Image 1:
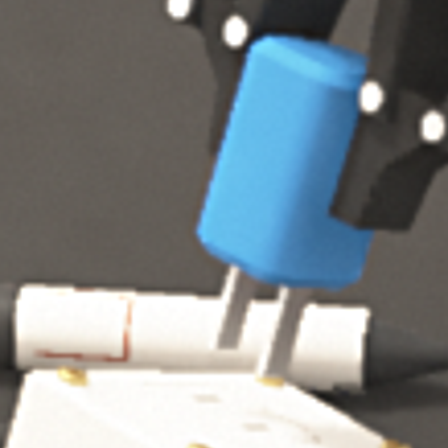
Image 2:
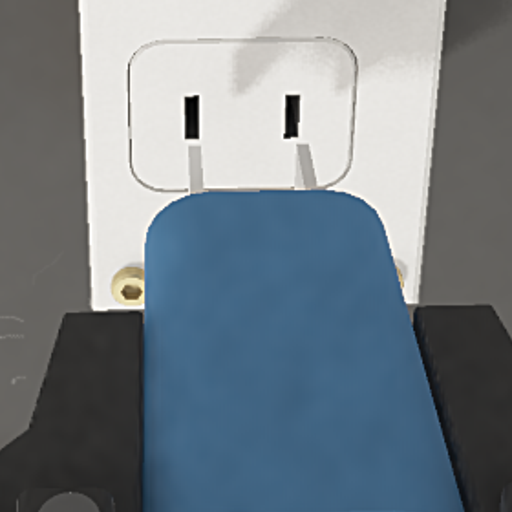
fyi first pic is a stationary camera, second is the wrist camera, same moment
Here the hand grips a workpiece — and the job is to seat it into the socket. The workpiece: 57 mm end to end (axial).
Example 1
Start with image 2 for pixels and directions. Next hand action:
It's lined up and straight, so push it straight in.
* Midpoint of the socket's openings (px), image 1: [231, 413]
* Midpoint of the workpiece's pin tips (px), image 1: [246, 363]
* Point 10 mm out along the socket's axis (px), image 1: [247, 361]
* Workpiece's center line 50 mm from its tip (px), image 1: [326, 98]
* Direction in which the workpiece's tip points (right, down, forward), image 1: [-0.30, 0.91, 0.29]
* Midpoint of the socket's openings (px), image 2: [242, 117]
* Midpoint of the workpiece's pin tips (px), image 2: [247, 164]
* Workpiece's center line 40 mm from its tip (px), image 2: [284, 457]
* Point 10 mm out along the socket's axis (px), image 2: [248, 167]
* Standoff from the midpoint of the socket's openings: 10 mm
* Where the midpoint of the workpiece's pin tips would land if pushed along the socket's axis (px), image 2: [241, 117]
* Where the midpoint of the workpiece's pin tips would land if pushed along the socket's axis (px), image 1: [231, 413]
